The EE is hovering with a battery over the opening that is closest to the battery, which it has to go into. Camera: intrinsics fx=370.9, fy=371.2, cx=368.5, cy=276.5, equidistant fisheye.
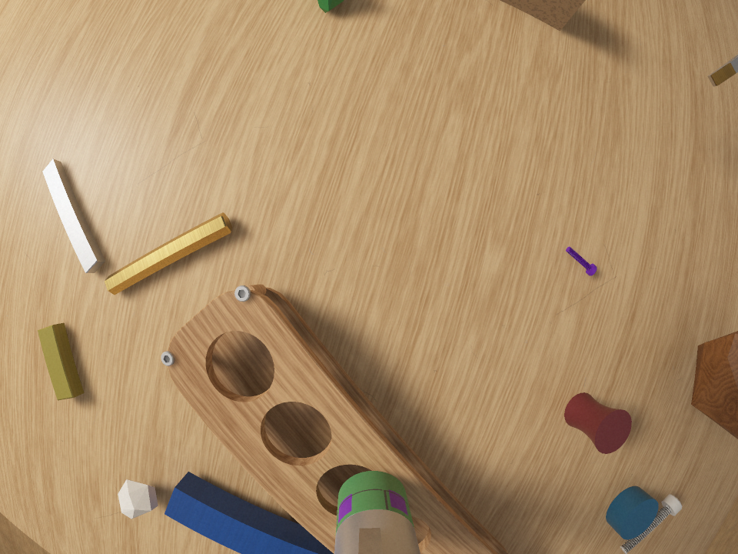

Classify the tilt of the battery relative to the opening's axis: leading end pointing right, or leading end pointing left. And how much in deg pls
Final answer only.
Left, 1°
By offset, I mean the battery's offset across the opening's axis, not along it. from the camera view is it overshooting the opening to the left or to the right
to the right
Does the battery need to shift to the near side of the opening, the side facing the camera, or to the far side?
near
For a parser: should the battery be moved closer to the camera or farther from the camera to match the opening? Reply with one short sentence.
It should be moved closer to the camera.
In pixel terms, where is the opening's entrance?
[350, 492]
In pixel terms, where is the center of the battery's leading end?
[372, 497]
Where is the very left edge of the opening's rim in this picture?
[316, 491]
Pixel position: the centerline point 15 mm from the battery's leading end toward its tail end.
[374, 520]
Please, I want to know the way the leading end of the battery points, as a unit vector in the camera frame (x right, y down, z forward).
[-0.04, -0.01, 1.00]
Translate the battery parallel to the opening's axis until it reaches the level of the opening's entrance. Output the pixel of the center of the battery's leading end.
[372, 496]
